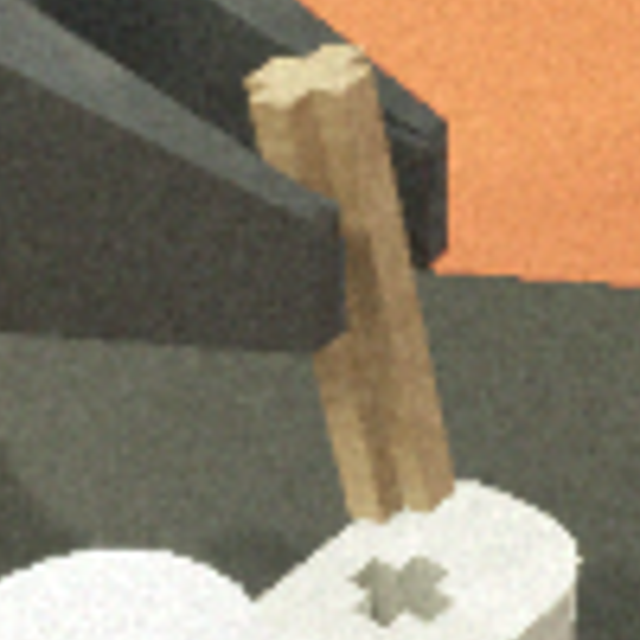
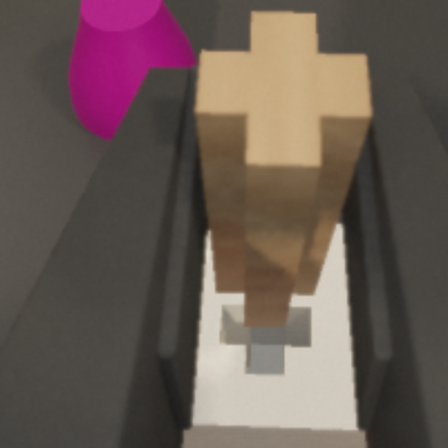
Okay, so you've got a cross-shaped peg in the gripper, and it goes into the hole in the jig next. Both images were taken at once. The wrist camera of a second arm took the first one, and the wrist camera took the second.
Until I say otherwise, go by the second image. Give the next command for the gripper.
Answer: Tilt the cross-shaped peg's upper end 11.1° away from the camera, pivoting on its bottom. Then slide it straight in.
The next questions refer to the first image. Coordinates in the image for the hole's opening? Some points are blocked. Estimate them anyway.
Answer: (401, 590)
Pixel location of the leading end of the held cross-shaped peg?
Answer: (400, 491)
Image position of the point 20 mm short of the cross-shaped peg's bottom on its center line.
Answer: (363, 326)
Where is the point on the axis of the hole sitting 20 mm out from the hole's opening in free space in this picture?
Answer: (398, 447)
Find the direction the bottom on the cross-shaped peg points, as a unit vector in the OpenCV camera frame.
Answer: [0.23, 0.71, 0.66]
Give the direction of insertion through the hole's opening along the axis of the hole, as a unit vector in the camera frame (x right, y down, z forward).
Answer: [0.07, 0.66, 0.75]
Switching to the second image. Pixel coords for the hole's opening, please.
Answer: (265, 325)
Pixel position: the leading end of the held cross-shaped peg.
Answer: (265, 273)
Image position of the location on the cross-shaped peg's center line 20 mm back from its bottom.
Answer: (271, 215)
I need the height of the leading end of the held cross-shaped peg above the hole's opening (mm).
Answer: 14.1 mm
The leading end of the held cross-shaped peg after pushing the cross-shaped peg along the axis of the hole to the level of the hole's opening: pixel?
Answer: (265, 324)
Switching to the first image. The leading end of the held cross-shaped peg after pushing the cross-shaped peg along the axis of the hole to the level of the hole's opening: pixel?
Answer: (402, 590)
